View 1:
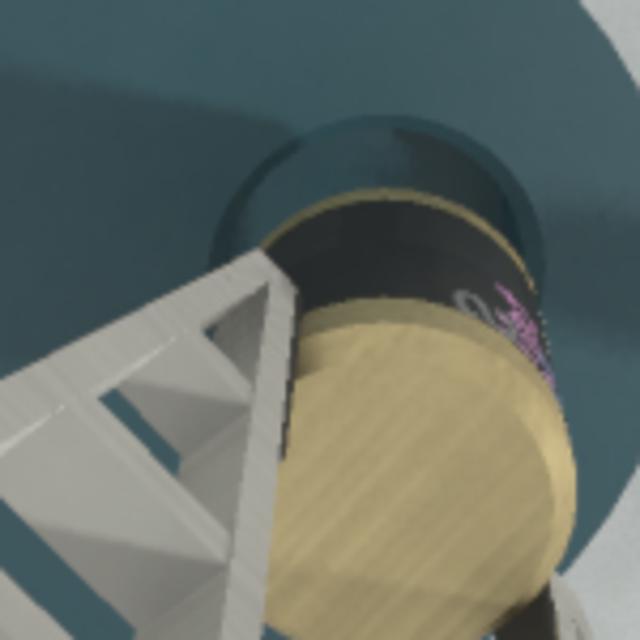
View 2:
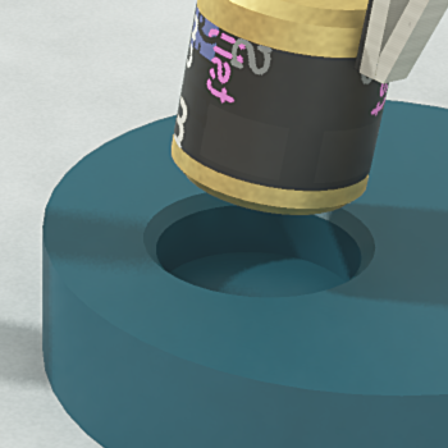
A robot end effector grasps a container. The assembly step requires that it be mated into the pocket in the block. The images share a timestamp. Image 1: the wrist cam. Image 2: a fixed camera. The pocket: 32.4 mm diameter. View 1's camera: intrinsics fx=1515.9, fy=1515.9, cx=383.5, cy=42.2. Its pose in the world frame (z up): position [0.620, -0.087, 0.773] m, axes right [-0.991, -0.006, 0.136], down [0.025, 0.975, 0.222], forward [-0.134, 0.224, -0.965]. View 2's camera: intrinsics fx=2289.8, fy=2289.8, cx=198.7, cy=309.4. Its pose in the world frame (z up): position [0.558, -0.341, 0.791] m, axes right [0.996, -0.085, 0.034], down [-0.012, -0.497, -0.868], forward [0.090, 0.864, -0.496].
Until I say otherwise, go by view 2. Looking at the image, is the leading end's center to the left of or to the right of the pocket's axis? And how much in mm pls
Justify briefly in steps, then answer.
Leading end at (266, 177), pocket at (259, 240)
Gap along the axis ≈ 10.7 mm
Pushed straight in, it lands at (263, 238)
Its miss has a component of 4.3 px right
Scale that way ≈ 6.37 px/mm
Offset = 4.3 / 6.37 = 0.7 mm
Answer: 0.7 mm right
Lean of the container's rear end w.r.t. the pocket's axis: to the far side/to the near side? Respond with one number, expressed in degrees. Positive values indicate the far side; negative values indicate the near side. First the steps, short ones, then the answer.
If it were straight, the container would be seen about 64° from end-on
It's seen about 68° from end-on
Its rear end leans 68 - 64 = 4° to the far side, so its leading end points to the near side
Answer: 4
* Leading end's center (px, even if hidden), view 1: (385, 325)
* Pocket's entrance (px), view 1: (378, 278)
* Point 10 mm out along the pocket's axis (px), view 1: (391, 316)
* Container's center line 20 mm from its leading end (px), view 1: (385, 428)
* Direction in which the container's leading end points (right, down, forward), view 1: [0.00, -0.27, 0.96]
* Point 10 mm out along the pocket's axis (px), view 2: (262, 183)
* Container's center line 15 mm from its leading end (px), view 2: (284, 88)
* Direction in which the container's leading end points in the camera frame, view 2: [-0.16, 0.88, 0.44]
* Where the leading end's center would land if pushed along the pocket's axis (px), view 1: (371, 285)
